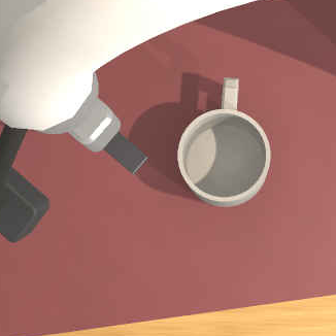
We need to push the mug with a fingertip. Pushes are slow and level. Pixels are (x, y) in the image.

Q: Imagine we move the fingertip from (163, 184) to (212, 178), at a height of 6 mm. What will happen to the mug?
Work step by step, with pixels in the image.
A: In the image, it goes mostly right.
The center of mass is at (225, 153).
The push's line passes below the center of mass.
Pushing right, below the center of mass, turns it counterclockwise.
Answer: It slides, and turns counterclockwise by about 30° (seen from above).
